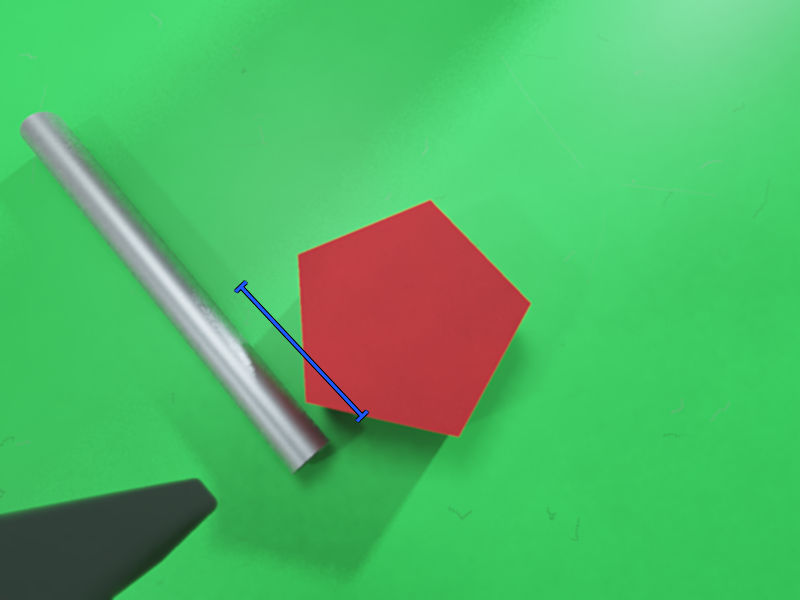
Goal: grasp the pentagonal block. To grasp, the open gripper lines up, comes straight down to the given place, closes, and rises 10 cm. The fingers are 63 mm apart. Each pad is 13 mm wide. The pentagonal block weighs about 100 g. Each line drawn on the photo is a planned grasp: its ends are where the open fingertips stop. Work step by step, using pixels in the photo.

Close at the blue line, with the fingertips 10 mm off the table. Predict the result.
Open fingertips: (240, 286) and (362, 416)
Way in: a finger hits the pentagonal block at (377, 418).
Answer: A finger hits the pentagonal block on the way in.
